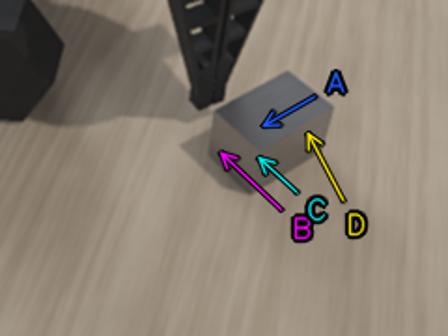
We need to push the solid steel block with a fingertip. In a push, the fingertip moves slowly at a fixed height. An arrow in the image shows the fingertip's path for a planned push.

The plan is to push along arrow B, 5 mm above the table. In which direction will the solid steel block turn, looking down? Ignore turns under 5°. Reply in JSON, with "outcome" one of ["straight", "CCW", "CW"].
{"outcome": "CW"}
